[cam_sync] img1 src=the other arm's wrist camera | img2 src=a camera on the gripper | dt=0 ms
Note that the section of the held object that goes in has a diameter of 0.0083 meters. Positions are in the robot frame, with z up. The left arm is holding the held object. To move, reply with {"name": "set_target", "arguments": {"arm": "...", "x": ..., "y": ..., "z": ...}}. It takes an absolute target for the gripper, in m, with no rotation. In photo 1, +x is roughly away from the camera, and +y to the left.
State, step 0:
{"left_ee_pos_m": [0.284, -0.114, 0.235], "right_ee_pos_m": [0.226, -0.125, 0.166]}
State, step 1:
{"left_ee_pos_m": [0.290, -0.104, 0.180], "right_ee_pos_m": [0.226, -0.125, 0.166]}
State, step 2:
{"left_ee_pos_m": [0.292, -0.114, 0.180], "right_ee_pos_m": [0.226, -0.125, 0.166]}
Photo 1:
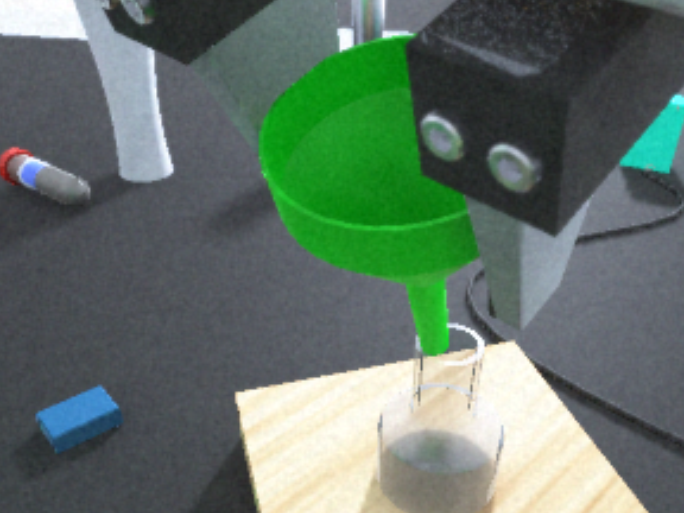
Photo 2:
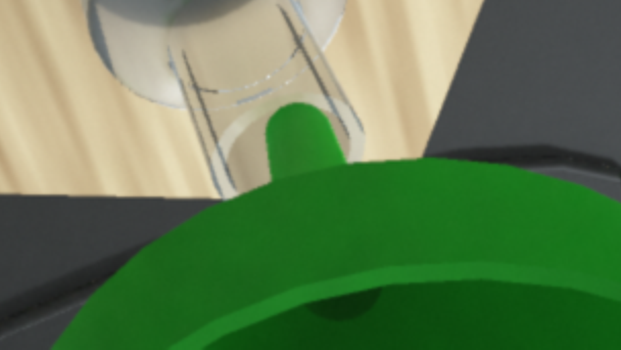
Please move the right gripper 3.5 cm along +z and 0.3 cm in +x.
{"name": "set_target", "arguments": {"arm": "right", "x": 0.229, "y": -0.125, "z": 0.201}}
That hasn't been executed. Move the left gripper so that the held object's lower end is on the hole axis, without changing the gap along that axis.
{"name": "set_target", "arguments": {"arm": "left", "x": 0.294, "y": -0.118, "z": 0.180}}
